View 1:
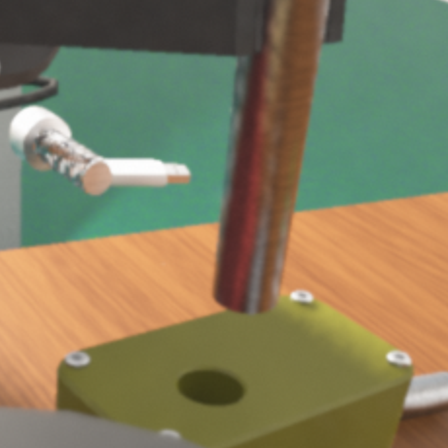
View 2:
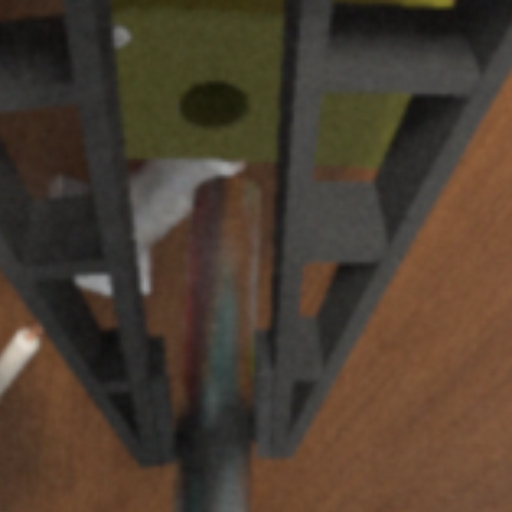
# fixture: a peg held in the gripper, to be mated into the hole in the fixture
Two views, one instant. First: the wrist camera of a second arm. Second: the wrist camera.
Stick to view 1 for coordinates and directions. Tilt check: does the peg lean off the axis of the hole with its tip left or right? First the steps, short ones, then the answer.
Tip at [245, 294]
50 mm back along its center line: [283, 17]
If it were straight, that would be at [294, 10]
The difference has a component of 9.4 px left
At about 6.41 px/mm, that's 9.4 / 6.41 = 1.5 mm
Its tail end leans asin(1.5 / 50) = 2° that way, so its tip points right
So: Right

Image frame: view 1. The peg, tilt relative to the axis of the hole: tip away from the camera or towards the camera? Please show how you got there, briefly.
Tip at [245, 294]
50 mm back along its center line: [283, 17]
If it were straight, that would be at [294, 10]
The difference has a component of 6.6 px towards the camera
At about 1.33 px/mm, that's 6.6 / 1.33 = 5.0 mm
Its tail end leans asin(5.0 / 50) = 6° that way, so its tip points away from the camera
So: Away
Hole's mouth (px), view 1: [211, 385]
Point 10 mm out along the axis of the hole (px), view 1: [217, 342]
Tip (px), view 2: [227, 195]
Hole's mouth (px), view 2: [213, 107]
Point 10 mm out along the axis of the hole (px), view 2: [214, 141]
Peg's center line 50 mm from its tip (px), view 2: [214, 435]
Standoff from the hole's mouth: 21.5 mm
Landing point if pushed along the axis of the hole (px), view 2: [222, 117]
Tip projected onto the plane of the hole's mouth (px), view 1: [229, 389]

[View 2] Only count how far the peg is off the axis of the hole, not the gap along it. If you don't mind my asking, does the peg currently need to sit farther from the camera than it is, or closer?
closer

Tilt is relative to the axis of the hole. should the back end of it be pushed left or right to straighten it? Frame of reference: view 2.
right
